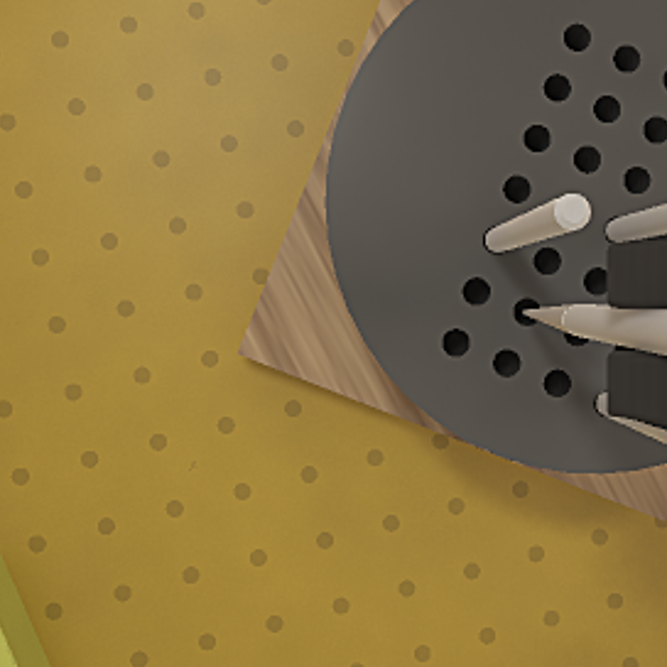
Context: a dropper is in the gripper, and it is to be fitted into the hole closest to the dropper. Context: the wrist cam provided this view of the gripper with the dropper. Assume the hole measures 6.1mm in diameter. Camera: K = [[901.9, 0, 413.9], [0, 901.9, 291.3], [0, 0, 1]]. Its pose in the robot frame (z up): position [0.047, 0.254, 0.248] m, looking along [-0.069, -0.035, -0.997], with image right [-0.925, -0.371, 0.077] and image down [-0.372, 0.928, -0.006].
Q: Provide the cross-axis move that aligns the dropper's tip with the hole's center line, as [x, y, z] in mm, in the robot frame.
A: [-0.6, -0.3, 0.0]
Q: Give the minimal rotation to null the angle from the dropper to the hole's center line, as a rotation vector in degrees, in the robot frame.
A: [1, -1, 0]
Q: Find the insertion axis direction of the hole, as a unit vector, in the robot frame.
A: [0.00, 0.00, -1.00]
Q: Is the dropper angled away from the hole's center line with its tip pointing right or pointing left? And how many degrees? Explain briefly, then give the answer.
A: Tip at x=525, y=312
50 mm back along its center line: x=582, y=320
If it were straight, that would be at x=587, y=317
The difference has a component of 4.3 px left
At about 6.09 px/mm, that's 4.3 / 6.09 = 0.7 mm
Its back end leans asin(0.7 / 50) = 1° that way, so its tip points right
Final answer: right, 1°
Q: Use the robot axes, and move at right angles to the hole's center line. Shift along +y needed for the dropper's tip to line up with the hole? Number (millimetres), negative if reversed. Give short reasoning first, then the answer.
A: Move right ≈ 0.7 mm, along [-0.93, -0.37, 0.00]
Move down in the image ≈ 0.0 mm, along [-0.37, 0.93, 0.00]
y: 0.7 × -0.37 + 0.0 × 0.93 = -0.3 mm
Final answer: -0.3
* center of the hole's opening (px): x=527, y=312
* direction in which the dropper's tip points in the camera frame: [-0.06, 0.00, 1.00]
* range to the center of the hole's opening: 19.8 cm
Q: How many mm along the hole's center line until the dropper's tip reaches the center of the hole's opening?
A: Unclear when looking along the axis: roughly 0 to 8 mm. A look from the side would help.
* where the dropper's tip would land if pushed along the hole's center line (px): x=524, y=312
